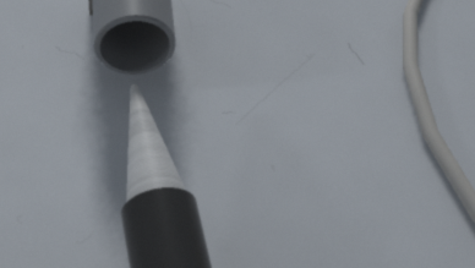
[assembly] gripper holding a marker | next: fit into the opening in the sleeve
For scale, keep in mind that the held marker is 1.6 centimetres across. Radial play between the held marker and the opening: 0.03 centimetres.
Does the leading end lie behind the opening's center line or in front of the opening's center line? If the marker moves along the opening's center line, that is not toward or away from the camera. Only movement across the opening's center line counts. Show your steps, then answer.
Leading end at [134, 86], opening at [134, 47]
Gap along the axis ≈ 10.2 mm
Pushed straight in, it lands at [132, 53]
Its miss has a component of 6.4 px away from the viewer
Scale that way ≈ 3.04 px/mm
Offset = 6.4 / 3.04 = 2.1 mm
Answer: Behind
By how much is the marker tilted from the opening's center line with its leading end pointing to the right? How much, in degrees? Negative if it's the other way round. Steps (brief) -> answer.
Leading end at [134, 86]
30 mm back along its center line: [155, 193]
If it were straight, that would be at [141, 195]
The difference has a component of 14.8 px to the right
At about 4.78 px/mm, that's 14.8 / 4.78 = 3.1 mm
Its back end leans asin(3.1 / 30) = 6° that way, so its leading end points to the left
Answer: -6
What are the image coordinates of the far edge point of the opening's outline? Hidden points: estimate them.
[136, 71]
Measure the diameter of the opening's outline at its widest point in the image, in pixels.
70 px
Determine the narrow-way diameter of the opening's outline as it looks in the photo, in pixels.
50 px
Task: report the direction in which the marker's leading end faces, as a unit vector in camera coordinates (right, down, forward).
[-0.15, -0.85, 0.51]
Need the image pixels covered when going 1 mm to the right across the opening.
4.3
